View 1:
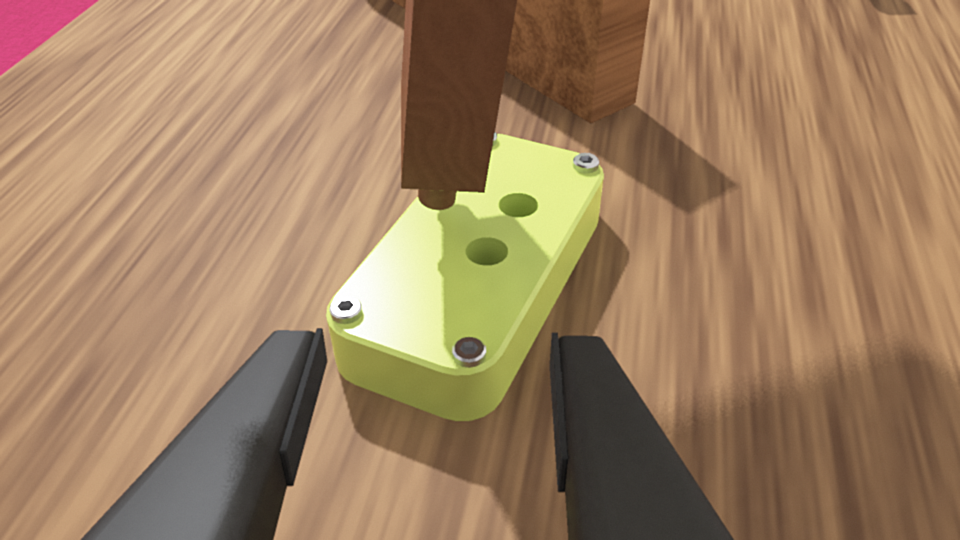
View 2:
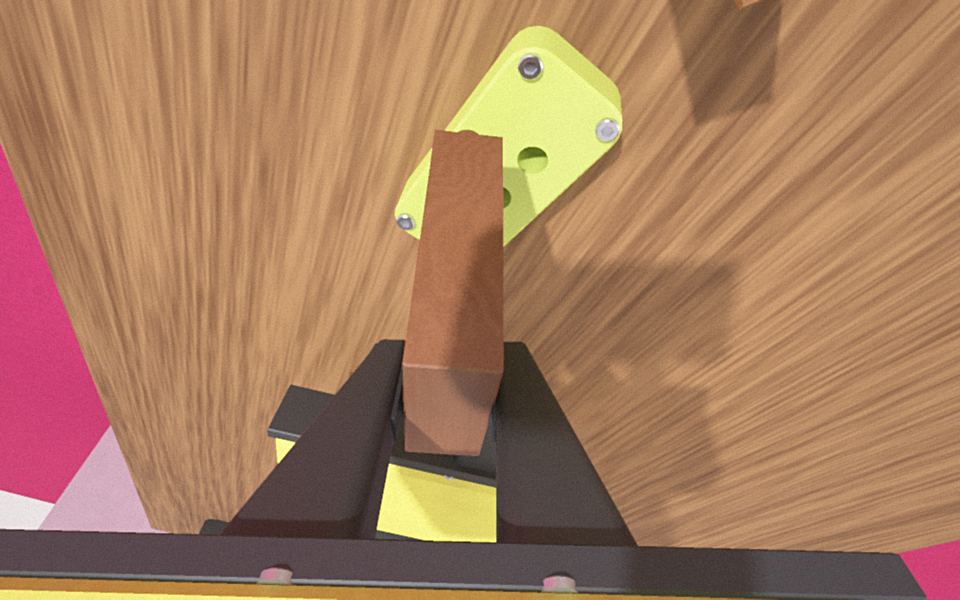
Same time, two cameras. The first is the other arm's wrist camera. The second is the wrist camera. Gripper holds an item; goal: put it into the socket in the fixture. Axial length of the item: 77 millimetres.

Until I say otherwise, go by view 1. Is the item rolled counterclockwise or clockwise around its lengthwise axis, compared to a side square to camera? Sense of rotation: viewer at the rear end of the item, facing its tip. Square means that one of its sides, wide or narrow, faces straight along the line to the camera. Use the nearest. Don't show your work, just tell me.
counterclockwise
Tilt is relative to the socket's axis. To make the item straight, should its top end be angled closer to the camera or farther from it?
It should be angled farther from the camera.
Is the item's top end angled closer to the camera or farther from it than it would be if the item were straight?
It's angled closer to the camera.
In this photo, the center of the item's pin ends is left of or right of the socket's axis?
left
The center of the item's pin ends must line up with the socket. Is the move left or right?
right
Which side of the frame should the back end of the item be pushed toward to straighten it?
Left
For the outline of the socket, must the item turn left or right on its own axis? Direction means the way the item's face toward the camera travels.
left
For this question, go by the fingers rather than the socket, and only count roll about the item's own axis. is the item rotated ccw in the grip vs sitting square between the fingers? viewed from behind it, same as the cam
no
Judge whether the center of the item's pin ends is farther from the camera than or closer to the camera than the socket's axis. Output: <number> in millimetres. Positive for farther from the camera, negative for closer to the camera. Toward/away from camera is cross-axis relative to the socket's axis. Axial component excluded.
+7.3
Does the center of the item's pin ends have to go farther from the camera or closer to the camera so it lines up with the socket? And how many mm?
closer, 7.3 mm
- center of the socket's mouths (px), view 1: (503, 227)
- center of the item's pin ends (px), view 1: (435, 173)
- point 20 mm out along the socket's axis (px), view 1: (504, 154)
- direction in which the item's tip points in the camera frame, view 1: [-0.12, 0.69, 0.71]
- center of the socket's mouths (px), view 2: (514, 179)
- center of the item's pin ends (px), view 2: (464, 167)
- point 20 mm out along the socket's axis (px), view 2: (506, 219)
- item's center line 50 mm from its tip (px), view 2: (454, 307)
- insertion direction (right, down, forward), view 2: [0.15, -0.73, 0.66]
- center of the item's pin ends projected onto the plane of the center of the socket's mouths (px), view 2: (470, 148)
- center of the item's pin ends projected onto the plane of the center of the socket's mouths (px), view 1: (437, 208)
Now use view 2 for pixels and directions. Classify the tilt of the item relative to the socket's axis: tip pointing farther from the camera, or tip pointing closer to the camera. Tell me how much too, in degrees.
closer, 3°
